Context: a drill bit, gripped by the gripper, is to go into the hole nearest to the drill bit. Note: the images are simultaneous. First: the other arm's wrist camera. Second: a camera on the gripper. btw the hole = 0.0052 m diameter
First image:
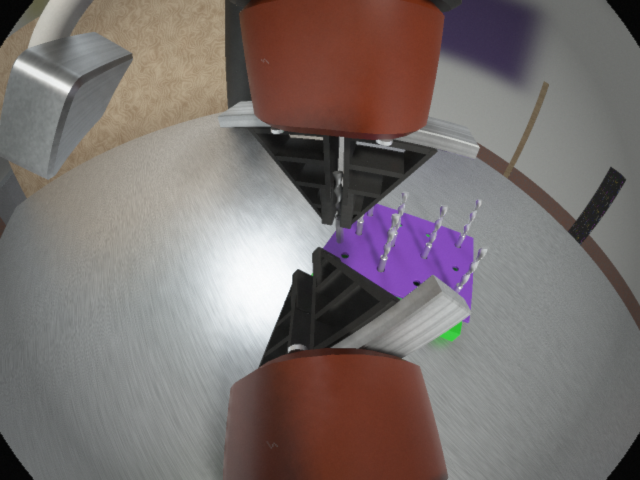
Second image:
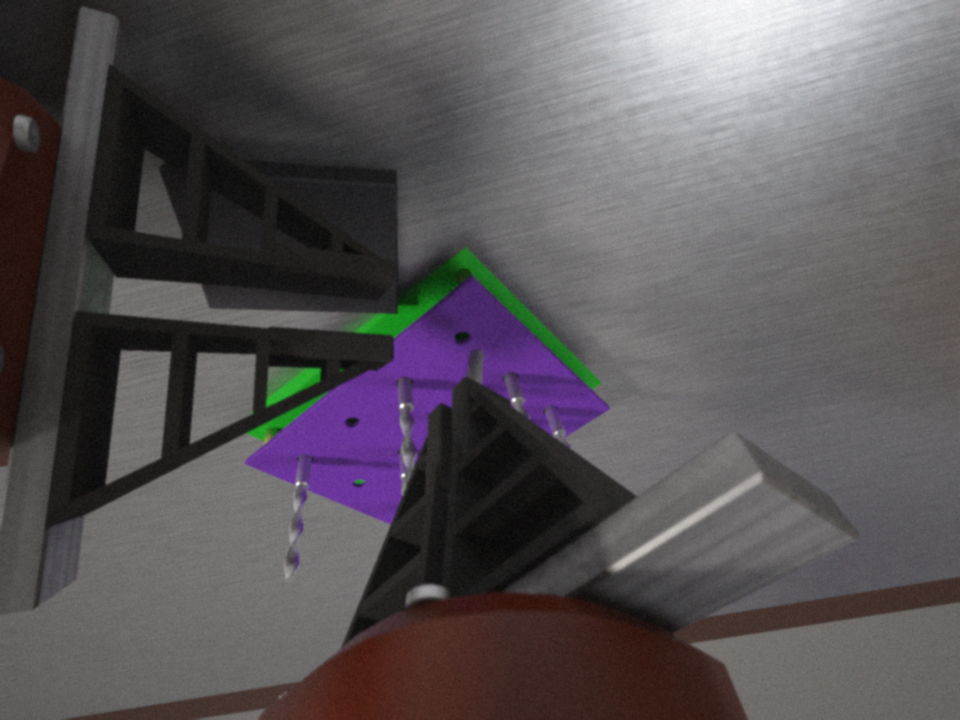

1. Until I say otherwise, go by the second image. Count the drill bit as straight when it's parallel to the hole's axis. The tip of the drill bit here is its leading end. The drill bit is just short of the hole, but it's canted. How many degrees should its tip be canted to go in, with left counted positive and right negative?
+10.6°

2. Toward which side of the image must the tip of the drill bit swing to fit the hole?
Left

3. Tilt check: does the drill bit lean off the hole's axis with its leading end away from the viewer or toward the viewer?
Away

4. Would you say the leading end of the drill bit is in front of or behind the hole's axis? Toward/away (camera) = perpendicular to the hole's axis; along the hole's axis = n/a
In front

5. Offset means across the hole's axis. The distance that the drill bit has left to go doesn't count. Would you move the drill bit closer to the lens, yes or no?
No

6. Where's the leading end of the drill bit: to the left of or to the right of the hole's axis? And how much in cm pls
0.30 cm right

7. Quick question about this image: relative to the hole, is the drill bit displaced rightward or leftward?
It's displaced rightward.
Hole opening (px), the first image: [345, 255]
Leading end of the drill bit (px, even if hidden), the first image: [340, 240]
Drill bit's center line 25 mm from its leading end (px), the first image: [339, 218]
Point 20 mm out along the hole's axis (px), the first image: [347, 233]
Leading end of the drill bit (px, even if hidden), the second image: [476, 355]
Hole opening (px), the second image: [462, 338]
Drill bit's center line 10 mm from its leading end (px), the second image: [474, 373]
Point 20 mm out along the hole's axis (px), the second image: [472, 382]
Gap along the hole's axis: 1.26 cm
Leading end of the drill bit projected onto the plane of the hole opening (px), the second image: [470, 329]
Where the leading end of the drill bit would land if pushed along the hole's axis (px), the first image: [338, 254]

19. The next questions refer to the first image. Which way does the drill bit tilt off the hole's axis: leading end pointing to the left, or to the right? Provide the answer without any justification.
Right

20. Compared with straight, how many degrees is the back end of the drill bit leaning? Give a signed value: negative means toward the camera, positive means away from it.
-16.2°
